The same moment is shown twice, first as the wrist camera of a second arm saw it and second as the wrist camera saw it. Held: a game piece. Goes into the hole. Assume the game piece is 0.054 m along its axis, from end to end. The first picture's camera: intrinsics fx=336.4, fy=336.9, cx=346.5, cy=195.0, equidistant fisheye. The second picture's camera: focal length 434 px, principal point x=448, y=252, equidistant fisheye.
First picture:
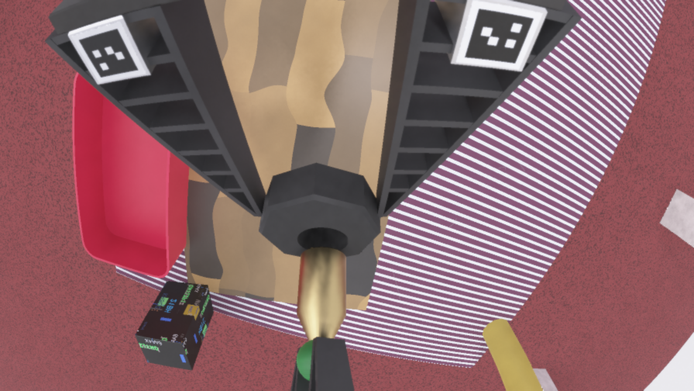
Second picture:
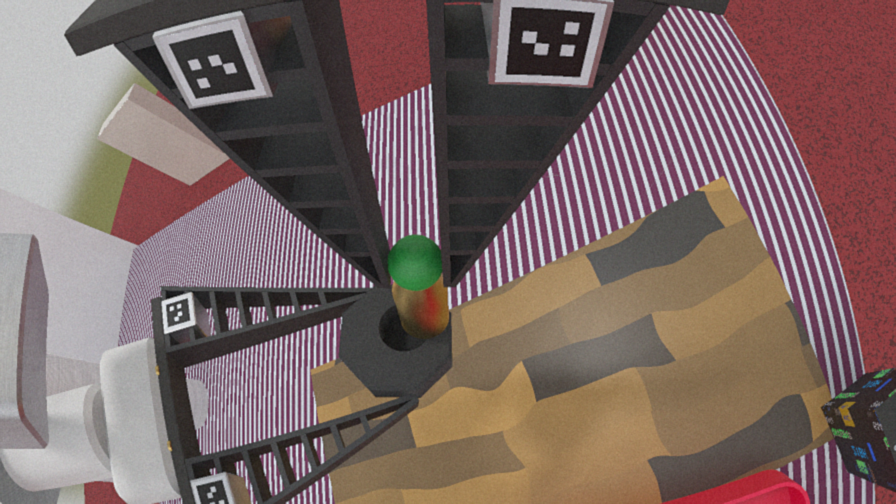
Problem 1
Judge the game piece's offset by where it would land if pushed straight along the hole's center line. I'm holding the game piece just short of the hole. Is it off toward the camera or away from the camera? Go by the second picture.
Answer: It's off away from the camera.

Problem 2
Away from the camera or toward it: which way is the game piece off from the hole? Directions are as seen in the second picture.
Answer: away
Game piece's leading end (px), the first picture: x=323, y=257
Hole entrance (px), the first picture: x=322, y=241
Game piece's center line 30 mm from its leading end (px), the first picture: x=321, y=323
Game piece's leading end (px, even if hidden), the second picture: x=424, y=316
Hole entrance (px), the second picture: x=404, y=326
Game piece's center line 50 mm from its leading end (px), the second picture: x=414, y=255
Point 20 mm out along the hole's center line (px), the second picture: x=398, y=307
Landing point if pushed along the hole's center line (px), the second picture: x=425, y=319
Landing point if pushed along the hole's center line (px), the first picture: x=323, y=251
